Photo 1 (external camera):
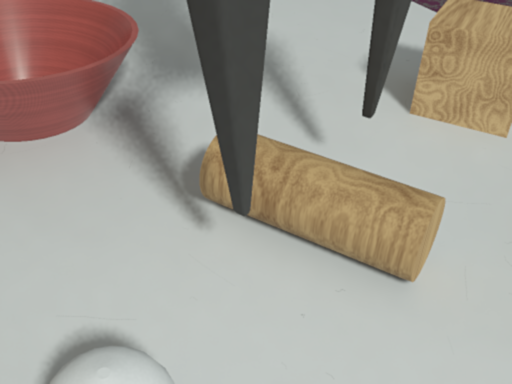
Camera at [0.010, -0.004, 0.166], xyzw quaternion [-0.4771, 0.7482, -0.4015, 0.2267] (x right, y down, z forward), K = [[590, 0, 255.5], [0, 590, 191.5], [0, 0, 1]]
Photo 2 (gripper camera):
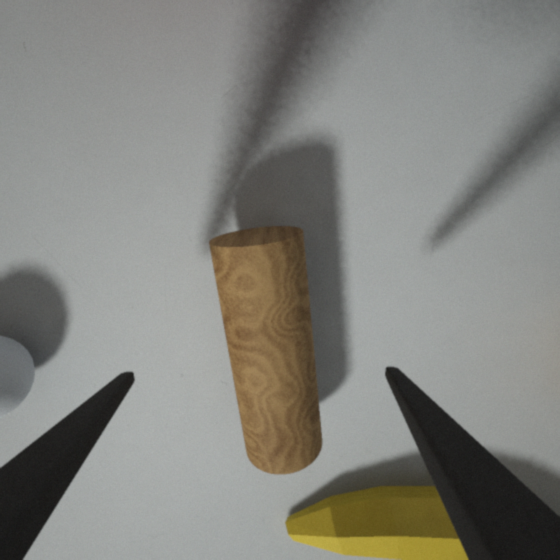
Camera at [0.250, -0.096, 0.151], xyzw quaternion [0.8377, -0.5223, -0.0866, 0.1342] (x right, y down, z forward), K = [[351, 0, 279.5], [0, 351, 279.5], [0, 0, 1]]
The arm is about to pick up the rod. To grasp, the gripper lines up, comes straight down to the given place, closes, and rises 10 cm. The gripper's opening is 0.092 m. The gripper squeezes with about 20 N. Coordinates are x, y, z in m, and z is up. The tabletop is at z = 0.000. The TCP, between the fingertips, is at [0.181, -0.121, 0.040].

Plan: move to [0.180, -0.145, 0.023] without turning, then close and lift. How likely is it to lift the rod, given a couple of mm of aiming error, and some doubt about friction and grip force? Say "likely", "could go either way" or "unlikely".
could go either way

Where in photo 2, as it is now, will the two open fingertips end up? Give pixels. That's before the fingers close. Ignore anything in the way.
[205, 375] and [423, 371]

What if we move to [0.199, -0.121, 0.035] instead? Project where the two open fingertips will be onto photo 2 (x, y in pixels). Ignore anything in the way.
[155, 331] and [407, 326]

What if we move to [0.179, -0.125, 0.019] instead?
[162, 354] and [378, 350]

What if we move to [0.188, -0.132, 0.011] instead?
[190, 335] and [398, 330]

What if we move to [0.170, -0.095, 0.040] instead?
[57, 372] and [308, 367]

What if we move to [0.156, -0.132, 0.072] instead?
[101, 512] and [403, 508]

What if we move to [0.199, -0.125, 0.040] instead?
[162, 340] and [422, 335]

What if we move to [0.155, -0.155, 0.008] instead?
[209, 407] and [399, 403]

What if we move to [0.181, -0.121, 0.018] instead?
[154, 347] and [370, 342]
